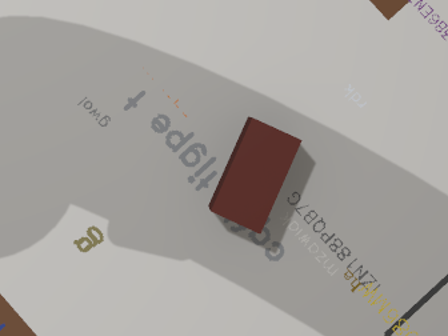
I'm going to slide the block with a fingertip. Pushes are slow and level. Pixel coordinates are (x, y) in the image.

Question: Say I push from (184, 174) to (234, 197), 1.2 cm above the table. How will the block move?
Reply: It slides, and turns counterclockwise by about 25° (seen from above).
